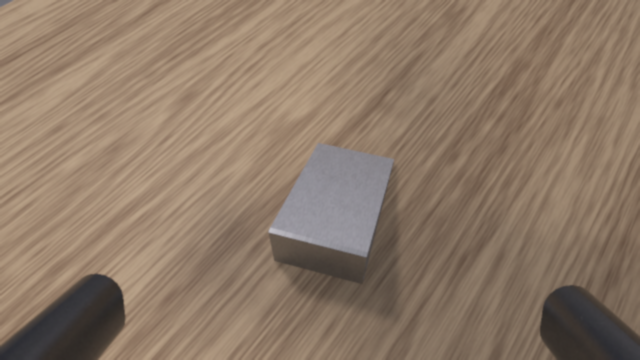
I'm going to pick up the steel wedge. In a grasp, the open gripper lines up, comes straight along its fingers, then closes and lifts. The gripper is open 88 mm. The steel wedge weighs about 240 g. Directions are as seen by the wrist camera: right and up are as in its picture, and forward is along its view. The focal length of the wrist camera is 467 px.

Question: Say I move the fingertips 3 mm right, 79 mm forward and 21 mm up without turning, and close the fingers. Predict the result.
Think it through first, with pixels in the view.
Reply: Open fingertips: (218, 194) and (448, 198)
Their height above the table: 24 mm
Way in: clear.
The fingers overlap it by 4 mm from their tips.
They only catch its edge, so the first finger pushes it aside.
Answer: A finger catches its edge, and pushes it aside.
